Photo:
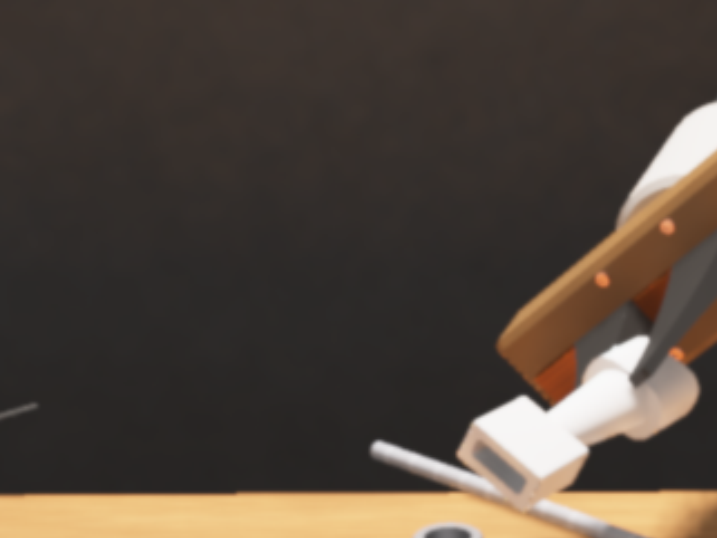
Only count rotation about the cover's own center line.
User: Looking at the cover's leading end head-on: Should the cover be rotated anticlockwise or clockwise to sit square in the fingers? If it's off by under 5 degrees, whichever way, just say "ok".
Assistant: Clockwise
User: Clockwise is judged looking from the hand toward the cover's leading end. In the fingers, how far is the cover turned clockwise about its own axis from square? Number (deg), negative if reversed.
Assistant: 20
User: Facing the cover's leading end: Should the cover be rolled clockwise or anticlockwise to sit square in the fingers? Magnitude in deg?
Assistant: 20 degrees clockwise
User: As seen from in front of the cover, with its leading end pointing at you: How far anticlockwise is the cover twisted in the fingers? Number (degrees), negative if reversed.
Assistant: 20
